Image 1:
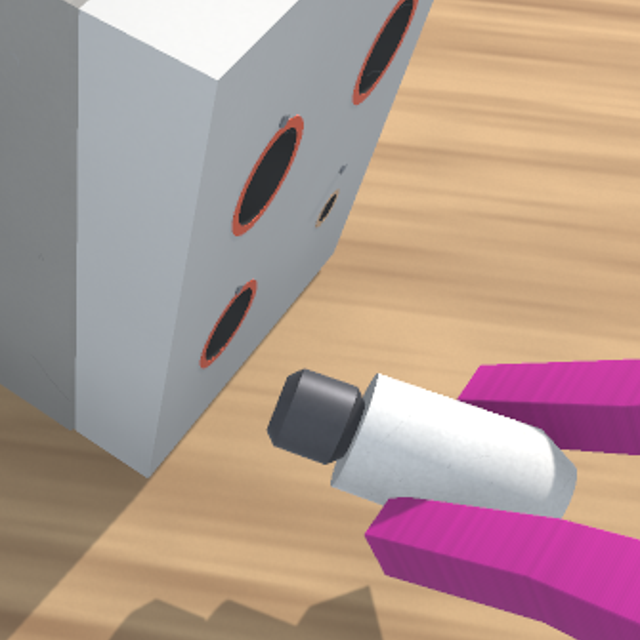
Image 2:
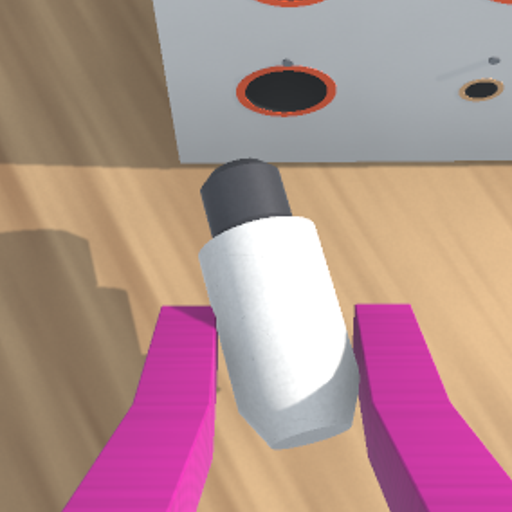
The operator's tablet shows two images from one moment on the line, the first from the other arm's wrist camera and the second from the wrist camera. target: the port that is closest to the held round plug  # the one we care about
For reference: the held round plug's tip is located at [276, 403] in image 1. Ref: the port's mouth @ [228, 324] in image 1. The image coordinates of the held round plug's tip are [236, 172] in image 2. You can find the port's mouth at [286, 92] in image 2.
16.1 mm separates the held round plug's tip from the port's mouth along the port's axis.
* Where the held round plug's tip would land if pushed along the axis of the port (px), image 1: [201, 356]
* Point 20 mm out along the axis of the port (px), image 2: [288, 191]
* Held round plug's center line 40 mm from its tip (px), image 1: [502, 483]
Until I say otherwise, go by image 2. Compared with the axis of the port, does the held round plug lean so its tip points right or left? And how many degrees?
Left, 14°
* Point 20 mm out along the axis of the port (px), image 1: [321, 380]
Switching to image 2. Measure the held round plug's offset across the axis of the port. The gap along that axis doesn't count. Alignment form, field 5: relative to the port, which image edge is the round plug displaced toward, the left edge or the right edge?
Left edge
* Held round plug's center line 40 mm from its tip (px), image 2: [296, 385]
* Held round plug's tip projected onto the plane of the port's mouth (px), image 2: [236, 92]
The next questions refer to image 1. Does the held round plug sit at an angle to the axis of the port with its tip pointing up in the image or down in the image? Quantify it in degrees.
Down, 12°
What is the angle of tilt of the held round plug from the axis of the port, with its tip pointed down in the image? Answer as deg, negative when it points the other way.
+12
